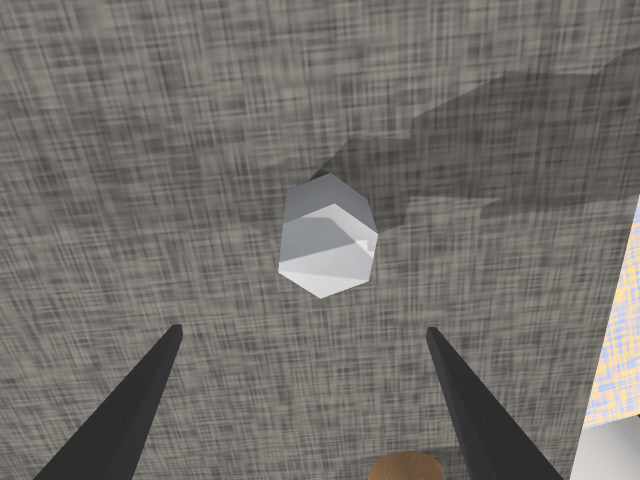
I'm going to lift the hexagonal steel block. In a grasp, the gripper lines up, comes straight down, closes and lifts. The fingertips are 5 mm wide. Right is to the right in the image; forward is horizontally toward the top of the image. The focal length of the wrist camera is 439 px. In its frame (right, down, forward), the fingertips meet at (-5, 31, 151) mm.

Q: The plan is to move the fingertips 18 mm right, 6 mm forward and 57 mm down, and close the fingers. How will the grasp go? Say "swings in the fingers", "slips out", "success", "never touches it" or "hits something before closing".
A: success
